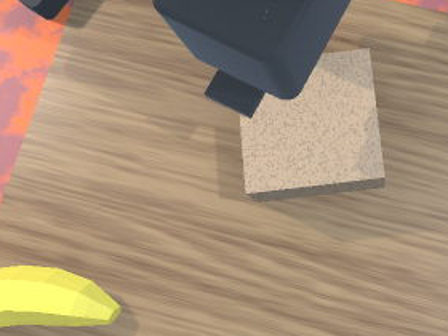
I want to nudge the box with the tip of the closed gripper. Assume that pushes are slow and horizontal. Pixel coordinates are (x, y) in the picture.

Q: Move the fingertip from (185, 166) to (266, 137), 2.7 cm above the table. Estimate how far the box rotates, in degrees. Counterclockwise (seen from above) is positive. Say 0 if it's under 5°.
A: 0
